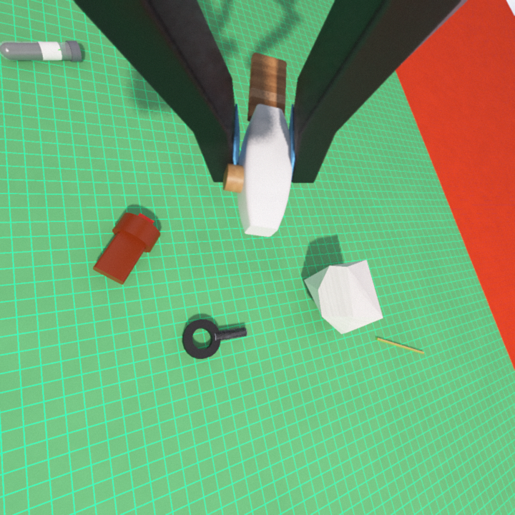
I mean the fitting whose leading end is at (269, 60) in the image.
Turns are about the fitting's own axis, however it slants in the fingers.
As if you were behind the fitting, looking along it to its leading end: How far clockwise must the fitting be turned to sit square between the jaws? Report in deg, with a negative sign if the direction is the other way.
-17
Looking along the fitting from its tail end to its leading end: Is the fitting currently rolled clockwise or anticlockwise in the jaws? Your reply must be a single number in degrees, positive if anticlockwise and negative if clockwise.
-17
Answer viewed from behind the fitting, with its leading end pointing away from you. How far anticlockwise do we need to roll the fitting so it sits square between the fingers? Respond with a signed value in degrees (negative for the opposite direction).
+17
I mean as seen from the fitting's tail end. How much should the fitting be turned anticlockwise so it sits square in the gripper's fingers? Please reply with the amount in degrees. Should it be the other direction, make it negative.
+17
